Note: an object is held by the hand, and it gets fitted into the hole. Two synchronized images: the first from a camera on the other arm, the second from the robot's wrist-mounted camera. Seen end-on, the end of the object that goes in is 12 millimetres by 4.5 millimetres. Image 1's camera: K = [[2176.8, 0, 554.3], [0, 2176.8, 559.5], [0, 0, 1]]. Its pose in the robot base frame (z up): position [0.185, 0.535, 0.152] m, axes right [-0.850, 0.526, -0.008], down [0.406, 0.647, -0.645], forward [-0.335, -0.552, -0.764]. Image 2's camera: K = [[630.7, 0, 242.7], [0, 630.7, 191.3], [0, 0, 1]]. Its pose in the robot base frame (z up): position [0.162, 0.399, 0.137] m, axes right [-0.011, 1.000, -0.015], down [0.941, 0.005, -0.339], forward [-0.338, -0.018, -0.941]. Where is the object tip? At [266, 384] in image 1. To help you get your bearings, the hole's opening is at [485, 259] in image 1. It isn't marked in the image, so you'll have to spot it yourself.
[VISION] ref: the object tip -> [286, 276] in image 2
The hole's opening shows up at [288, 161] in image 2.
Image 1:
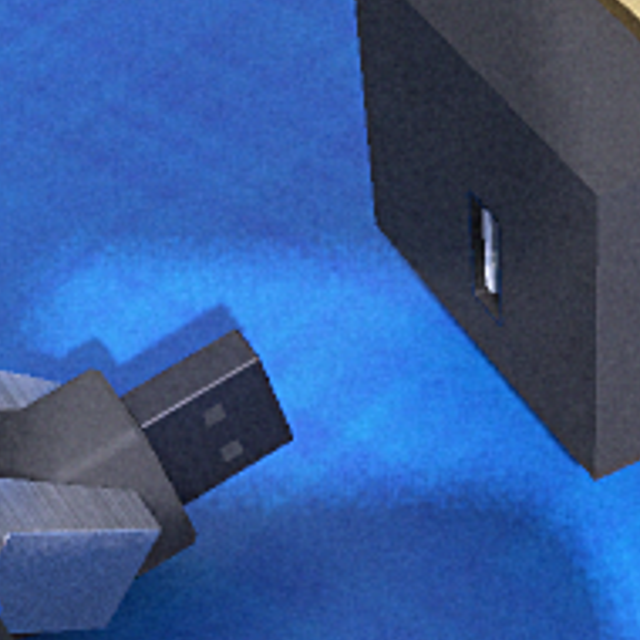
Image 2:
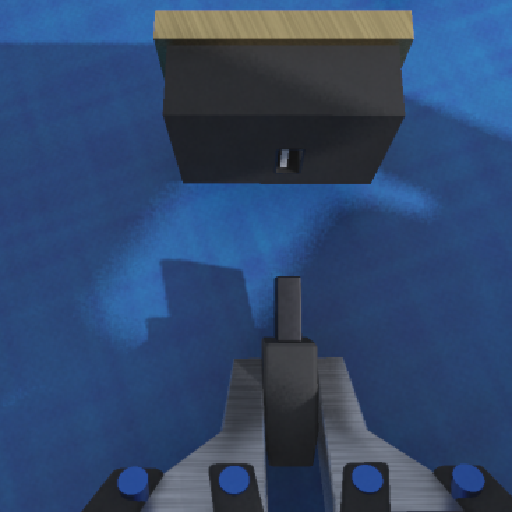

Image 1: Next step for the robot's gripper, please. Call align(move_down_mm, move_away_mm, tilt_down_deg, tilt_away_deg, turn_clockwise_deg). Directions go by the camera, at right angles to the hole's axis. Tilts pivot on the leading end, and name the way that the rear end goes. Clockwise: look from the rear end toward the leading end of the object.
align(-2.7, -3.5, -8, -8, -1)
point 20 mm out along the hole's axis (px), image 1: [288, 341]
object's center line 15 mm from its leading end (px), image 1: [119, 471]
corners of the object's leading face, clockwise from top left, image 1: [236, 325], [260, 356], [296, 440], [273, 409]
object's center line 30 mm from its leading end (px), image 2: [288, 438]
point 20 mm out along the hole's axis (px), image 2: [290, 259]
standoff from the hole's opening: 22.4 mm
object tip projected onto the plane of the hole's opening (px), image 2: [285, 170]
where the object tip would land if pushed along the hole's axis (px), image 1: [484, 291]

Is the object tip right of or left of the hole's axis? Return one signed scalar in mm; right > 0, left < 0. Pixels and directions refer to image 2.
-0.7
